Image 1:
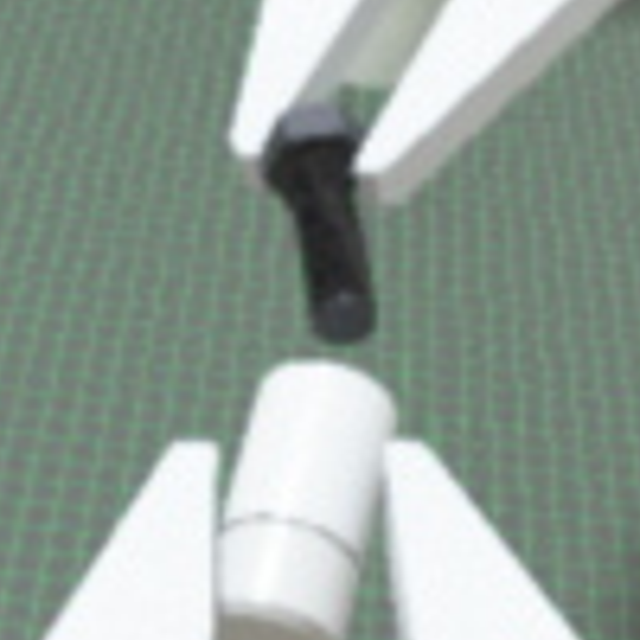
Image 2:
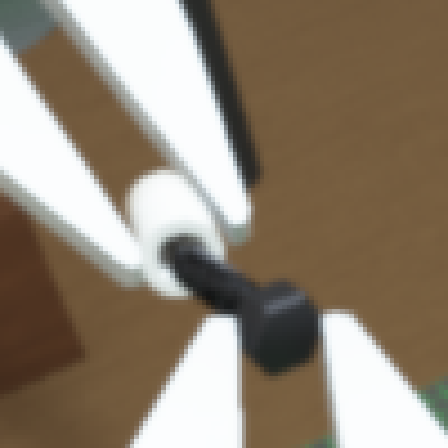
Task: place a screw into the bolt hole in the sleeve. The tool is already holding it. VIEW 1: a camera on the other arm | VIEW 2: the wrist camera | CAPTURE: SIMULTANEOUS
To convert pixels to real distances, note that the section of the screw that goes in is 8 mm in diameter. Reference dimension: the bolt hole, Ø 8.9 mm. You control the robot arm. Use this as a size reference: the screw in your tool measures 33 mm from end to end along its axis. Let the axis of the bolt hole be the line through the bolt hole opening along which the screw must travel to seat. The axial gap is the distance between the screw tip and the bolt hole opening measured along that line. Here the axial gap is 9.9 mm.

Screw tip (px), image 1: (345, 325)
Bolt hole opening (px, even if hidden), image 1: (328, 407)
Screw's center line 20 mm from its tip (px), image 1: (324, 206)
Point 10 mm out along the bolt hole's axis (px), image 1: (346, 337)
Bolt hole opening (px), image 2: (183, 257)
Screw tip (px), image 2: (189, 265)
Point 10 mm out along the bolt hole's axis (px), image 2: (191, 277)
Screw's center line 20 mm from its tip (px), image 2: (247, 306)
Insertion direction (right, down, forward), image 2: [-0.17, -0.39, 0.91]
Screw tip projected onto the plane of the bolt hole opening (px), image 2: (181, 246)
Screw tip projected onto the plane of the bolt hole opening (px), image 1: (326, 394)
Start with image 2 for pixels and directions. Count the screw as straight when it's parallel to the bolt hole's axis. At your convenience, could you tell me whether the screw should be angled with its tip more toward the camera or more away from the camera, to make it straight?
Away
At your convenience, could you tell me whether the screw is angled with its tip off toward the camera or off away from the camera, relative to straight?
Toward
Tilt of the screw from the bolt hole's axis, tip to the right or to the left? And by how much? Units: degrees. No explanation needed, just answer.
Left, 18°
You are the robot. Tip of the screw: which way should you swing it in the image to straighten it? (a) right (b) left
a
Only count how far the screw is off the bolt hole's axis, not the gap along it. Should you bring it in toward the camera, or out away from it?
Out away from it
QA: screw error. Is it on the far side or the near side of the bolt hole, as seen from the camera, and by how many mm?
Near side, 2 mm
